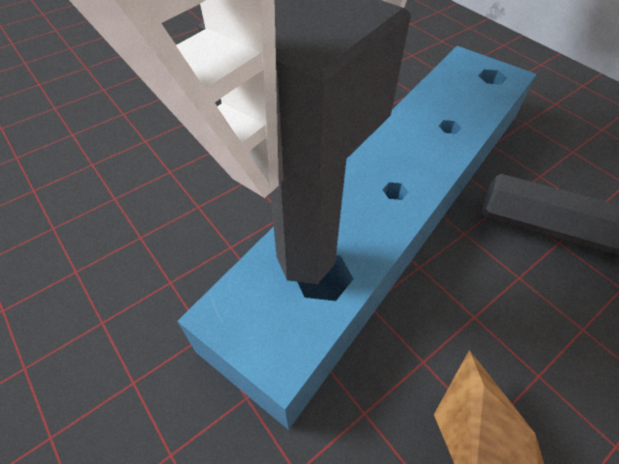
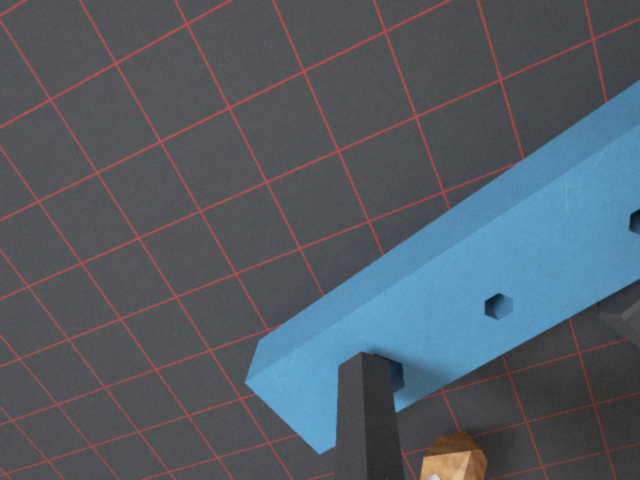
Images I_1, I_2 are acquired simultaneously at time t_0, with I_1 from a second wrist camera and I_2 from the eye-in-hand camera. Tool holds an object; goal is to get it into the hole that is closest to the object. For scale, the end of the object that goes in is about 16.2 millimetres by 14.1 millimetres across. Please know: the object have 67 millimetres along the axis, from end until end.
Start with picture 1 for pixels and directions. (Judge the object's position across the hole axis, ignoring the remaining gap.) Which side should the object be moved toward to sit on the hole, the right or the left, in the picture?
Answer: right
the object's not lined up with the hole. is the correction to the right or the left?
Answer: to the right
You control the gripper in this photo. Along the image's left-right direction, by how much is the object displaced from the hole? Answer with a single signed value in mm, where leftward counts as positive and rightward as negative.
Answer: +4.9 mm
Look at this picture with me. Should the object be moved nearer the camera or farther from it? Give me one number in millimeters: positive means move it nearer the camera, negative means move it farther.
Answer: +2.6 mm
